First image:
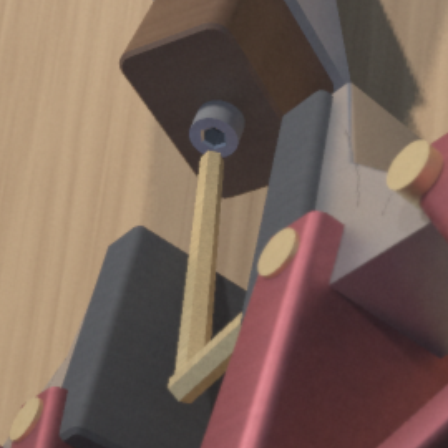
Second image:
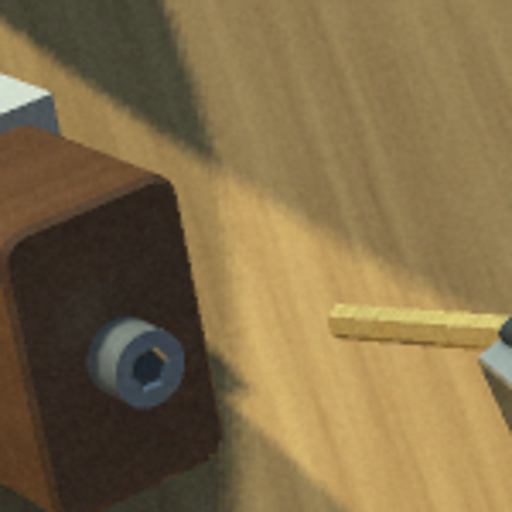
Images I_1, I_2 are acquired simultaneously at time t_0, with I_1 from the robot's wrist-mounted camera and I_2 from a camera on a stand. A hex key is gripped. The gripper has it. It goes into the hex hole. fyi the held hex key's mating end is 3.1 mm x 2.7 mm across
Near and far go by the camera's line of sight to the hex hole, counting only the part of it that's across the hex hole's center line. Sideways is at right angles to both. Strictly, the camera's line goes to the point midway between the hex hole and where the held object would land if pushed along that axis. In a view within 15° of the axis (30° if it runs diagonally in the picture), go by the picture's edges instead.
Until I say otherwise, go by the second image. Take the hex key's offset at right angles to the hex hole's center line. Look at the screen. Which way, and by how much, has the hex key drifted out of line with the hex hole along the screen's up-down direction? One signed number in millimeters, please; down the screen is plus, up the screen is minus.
-10.7 mm
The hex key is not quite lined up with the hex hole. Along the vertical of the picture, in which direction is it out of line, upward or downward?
Upward
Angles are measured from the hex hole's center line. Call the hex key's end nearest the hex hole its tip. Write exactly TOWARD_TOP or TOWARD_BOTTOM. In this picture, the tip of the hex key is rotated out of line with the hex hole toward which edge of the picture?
TOWARD_BOTTOM
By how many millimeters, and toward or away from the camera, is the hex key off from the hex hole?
2.1 mm away from the camera.
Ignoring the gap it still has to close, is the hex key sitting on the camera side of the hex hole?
No
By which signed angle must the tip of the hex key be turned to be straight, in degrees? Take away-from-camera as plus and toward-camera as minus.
+8.7°
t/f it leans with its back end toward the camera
false
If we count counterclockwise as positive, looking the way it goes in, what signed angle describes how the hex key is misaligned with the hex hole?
18.4°
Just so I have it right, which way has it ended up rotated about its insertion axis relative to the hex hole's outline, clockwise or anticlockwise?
Anticlockwise
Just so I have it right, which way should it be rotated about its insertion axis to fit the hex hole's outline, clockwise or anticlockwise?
Clockwise
